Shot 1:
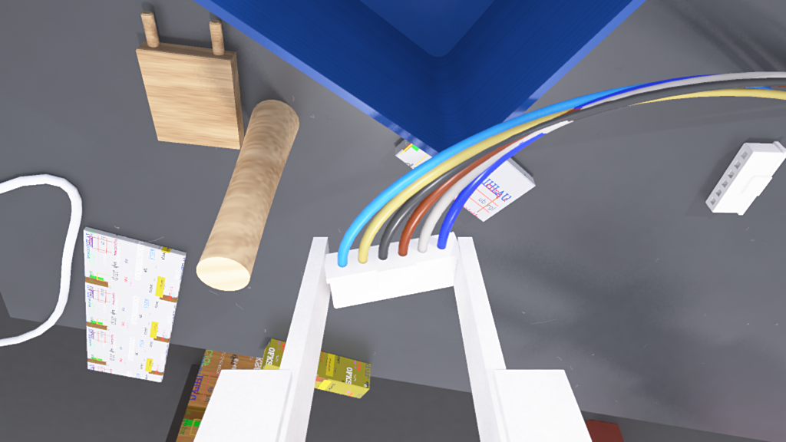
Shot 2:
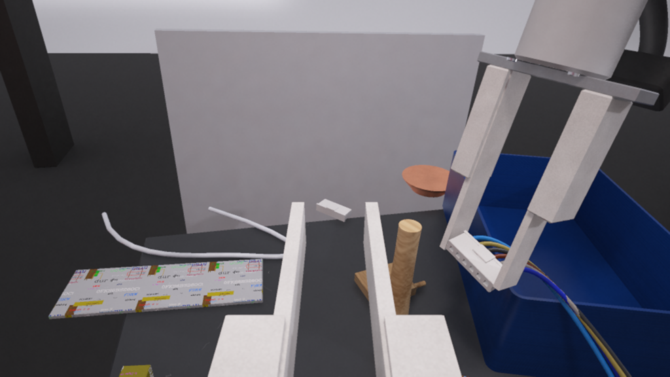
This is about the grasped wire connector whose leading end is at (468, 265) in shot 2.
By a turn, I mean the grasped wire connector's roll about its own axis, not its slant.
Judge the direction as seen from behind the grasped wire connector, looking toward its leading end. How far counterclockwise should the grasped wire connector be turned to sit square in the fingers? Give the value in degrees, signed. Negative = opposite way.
-13
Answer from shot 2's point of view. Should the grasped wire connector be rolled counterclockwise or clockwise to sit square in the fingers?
Counterclockwise
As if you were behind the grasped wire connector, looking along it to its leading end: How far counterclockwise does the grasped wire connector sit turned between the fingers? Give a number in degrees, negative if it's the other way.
+13
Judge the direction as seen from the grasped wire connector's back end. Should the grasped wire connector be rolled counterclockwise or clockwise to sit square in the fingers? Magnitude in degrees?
13° clockwise
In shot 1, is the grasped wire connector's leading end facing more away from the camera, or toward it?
Away
